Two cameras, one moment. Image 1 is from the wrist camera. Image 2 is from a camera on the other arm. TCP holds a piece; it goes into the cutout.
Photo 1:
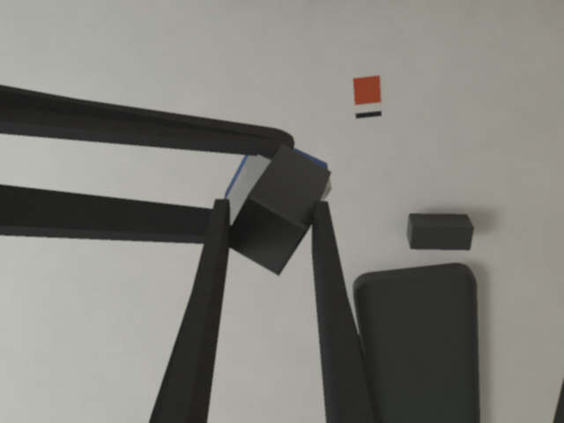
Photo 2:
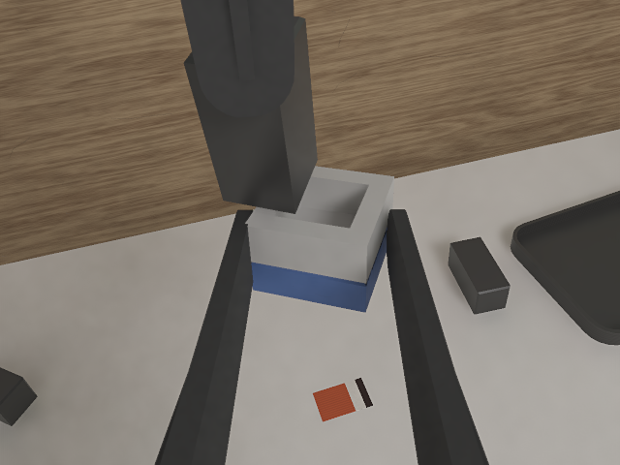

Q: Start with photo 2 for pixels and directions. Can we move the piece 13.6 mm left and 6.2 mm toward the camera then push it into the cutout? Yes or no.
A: No. That move goes the wrong way. Swing the piece's rear end 2° right and 14° away from the camera, pivoting on its tip. Shift the piece 13.6 mm right and 6.2 mm toward the camera. Then slide it straight in.

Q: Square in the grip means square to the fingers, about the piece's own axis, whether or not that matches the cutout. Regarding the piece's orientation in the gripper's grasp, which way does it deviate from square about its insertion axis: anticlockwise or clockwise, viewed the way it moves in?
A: Clockwise

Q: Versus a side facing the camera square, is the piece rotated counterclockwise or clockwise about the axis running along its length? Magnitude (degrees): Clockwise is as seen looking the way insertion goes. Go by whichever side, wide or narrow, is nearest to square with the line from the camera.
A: 27° clockwise
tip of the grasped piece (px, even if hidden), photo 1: (294, 178)
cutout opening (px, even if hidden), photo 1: (275, 204)
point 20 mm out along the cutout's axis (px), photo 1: (274, 232)
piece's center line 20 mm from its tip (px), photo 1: (282, 201)
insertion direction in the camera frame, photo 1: [-0.01, -0.51, 0.86]
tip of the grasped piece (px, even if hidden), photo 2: (271, 182)
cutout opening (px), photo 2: (322, 199)
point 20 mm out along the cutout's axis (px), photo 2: (320, 133)
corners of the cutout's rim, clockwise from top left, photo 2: (299, 175), (369, 184), (349, 228), (273, 215)
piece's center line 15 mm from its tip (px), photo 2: (264, 141)
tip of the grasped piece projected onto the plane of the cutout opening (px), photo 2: (272, 190)
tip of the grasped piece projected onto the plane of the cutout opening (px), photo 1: (294, 175)
